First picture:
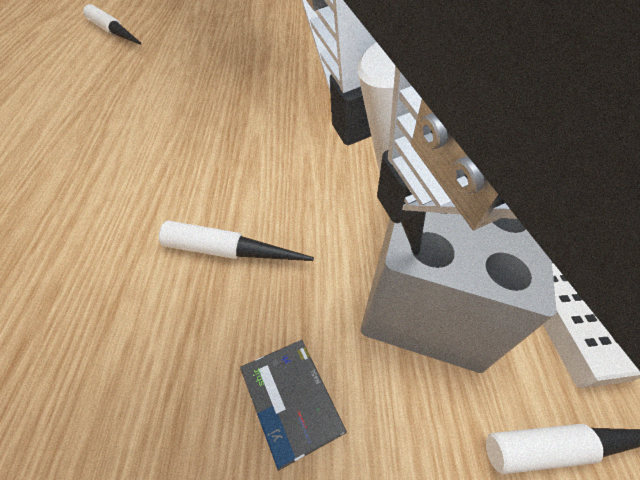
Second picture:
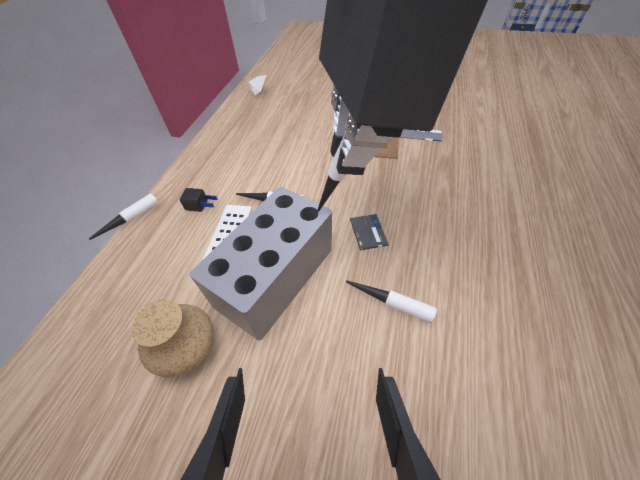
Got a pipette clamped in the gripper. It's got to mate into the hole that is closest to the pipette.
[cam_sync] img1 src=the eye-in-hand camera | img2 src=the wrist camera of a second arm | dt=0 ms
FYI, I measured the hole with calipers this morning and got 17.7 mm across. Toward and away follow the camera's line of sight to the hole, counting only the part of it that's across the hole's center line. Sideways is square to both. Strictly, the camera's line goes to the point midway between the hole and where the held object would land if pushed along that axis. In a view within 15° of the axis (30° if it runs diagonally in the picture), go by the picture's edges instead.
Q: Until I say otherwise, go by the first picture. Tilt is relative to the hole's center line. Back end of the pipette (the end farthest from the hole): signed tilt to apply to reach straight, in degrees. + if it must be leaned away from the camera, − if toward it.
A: 17°

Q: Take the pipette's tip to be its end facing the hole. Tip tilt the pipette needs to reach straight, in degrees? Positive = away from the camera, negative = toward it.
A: -17°

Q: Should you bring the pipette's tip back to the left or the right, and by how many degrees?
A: The left, 13°

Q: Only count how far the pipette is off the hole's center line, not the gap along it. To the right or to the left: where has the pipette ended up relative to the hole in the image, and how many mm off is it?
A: To the left, 5.1 mm

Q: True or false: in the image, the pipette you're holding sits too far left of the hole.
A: True

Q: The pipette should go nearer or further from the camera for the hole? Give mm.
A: Further, 7.1 mm.

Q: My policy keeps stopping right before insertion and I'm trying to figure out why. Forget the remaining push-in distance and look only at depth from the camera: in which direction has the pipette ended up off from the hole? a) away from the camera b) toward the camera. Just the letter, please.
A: b

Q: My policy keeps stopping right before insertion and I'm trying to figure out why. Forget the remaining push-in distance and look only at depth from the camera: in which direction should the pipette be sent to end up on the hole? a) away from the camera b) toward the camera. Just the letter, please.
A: a
